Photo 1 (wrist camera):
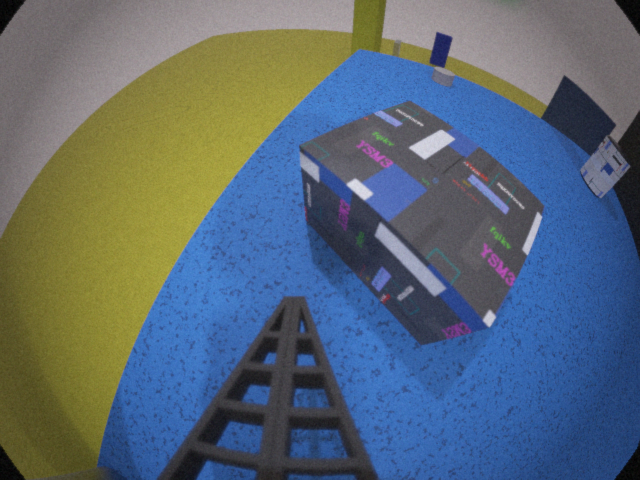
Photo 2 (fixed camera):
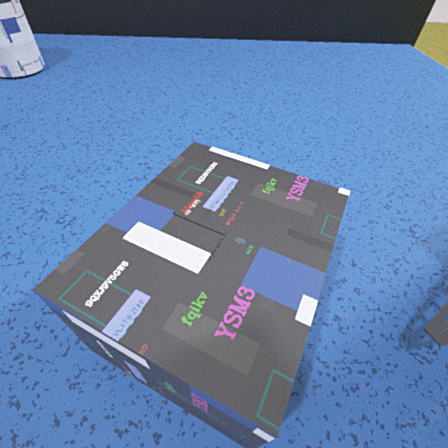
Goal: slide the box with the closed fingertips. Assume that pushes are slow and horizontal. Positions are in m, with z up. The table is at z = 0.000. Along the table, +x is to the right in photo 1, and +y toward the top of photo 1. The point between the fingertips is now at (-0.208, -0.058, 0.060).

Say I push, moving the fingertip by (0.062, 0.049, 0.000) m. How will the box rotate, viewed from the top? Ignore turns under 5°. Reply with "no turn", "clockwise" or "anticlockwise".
no turn
